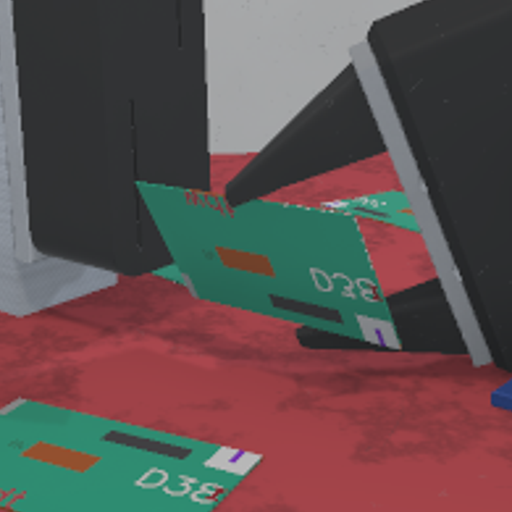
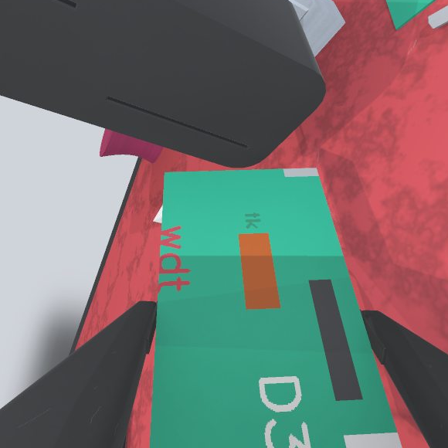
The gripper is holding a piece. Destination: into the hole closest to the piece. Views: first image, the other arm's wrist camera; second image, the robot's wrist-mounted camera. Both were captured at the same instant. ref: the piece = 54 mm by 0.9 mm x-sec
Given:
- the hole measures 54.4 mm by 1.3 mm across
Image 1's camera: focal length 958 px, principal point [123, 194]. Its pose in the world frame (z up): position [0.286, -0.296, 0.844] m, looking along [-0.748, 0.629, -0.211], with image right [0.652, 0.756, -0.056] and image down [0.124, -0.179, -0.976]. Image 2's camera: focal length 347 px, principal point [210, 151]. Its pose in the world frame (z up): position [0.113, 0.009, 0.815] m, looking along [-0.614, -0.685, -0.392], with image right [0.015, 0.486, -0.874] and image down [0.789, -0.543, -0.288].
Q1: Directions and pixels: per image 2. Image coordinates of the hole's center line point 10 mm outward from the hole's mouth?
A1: [183, 146]

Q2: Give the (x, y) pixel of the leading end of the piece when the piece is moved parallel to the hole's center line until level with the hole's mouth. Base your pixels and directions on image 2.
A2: [237, 144]

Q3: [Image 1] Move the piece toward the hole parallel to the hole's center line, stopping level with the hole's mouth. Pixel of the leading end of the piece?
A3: [140, 236]

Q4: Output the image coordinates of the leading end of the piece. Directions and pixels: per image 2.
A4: [240, 170]

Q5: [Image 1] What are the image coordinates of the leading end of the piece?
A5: [165, 241]

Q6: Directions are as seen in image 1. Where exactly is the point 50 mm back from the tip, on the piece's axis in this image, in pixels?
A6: [279, 264]

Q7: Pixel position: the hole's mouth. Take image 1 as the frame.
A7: [137, 175]

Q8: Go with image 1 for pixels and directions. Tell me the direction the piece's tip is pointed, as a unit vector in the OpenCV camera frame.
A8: [-0.69, -0.11, 0.71]

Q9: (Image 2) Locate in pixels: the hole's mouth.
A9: [183, 125]

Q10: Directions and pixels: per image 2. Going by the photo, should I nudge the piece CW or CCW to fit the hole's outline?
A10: Nudge it 29° CW.

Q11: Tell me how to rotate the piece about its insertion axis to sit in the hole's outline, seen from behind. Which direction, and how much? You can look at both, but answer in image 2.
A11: Clockwise, 29 degrees

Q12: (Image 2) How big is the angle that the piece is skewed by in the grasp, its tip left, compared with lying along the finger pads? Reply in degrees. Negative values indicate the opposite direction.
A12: 4

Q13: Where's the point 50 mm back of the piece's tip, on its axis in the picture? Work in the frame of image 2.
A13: [259, 322]

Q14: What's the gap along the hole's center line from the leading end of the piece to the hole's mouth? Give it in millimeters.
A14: 12.4 mm

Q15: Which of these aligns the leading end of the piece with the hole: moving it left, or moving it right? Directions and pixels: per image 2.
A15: left

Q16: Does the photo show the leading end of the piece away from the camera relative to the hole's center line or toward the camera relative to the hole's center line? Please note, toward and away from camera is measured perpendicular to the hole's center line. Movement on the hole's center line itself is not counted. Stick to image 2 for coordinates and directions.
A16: away

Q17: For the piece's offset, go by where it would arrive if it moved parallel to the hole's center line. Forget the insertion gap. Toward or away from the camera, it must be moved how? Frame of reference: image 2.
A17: Toward the camera

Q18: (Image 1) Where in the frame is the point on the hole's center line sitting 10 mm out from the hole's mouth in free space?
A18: [157, 178]

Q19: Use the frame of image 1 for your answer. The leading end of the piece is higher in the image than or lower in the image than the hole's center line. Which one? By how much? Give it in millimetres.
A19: lower, 21.4 mm

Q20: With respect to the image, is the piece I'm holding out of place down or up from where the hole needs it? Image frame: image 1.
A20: down
